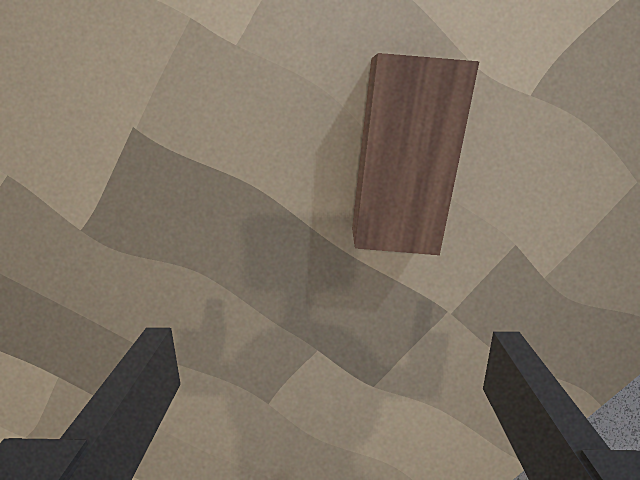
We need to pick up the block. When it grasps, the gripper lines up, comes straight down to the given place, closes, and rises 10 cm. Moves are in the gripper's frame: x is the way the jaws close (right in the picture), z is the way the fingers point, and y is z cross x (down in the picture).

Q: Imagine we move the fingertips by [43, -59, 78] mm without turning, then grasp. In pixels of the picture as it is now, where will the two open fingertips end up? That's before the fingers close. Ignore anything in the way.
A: [311, 145] and [536, 145]

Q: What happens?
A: It's held firmly, and lifts cleanly.
